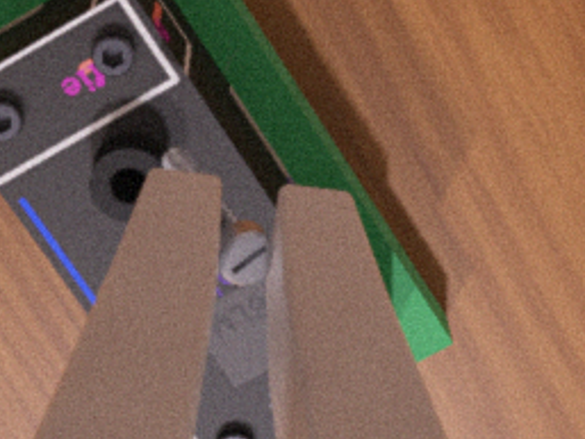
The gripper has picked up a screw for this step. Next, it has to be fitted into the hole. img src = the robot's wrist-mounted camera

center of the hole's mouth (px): (129, 186)
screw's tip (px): (174, 158)
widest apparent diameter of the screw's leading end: 28 px
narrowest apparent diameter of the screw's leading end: 24 px
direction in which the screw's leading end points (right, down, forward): [-0.35, -0.31, 0.88]
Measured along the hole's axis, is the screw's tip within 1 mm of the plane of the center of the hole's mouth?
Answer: no
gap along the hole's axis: 5 mm
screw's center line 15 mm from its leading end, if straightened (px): (167, 221)
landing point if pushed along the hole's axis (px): (176, 141)
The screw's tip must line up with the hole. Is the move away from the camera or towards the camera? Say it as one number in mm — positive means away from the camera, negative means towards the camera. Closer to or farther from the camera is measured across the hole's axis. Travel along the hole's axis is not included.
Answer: +6
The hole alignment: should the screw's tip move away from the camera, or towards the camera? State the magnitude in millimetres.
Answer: 6 mm away
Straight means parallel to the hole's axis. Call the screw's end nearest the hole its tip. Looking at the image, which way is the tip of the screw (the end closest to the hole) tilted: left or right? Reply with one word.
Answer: left
